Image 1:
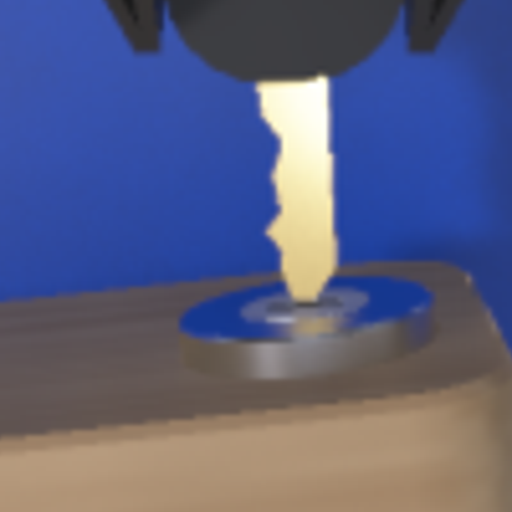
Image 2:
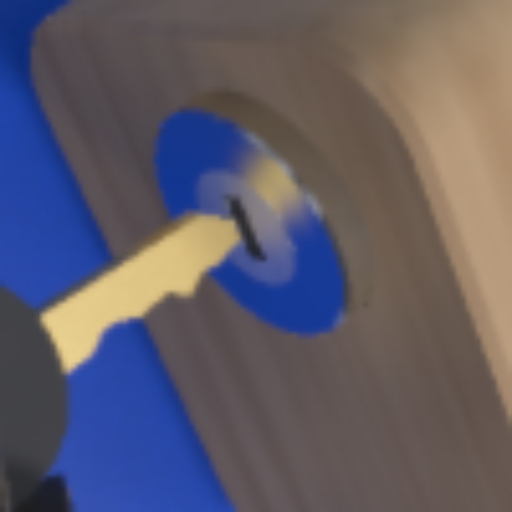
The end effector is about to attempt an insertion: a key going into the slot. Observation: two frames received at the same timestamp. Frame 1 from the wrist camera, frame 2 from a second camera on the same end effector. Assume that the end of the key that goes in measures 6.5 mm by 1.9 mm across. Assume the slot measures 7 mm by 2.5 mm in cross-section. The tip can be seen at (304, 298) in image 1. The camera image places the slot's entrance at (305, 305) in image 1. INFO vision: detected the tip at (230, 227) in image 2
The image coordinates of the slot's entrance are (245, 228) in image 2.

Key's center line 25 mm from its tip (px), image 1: (288, 41)
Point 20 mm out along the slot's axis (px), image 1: (282, 99)
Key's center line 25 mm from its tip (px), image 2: (11, 366)
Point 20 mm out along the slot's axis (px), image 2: (84, 353)
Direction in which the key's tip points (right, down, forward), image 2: [0.82, -0.52, 0.25]
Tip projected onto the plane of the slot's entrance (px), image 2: (233, 225)
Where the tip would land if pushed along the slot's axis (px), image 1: (304, 300)
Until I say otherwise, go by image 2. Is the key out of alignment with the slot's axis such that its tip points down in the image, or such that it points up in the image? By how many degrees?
Down, 5°
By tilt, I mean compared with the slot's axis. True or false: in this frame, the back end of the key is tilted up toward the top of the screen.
True
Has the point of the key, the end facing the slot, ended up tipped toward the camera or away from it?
Toward the camera
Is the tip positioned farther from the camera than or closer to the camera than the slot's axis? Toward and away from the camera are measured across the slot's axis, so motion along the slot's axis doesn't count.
Farther
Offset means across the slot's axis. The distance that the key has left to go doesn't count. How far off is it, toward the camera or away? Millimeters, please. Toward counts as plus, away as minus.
-1.6 mm
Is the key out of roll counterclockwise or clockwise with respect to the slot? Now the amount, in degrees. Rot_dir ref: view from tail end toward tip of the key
Hard to tell from this view: somewhere between 24° clockwise and 10° counterclockwise. A closer look or another angle would help.
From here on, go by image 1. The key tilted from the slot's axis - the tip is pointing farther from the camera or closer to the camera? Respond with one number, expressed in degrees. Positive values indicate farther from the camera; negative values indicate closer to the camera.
-5
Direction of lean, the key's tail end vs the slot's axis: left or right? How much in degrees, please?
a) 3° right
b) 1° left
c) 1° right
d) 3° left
a
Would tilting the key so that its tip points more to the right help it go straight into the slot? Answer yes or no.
yes
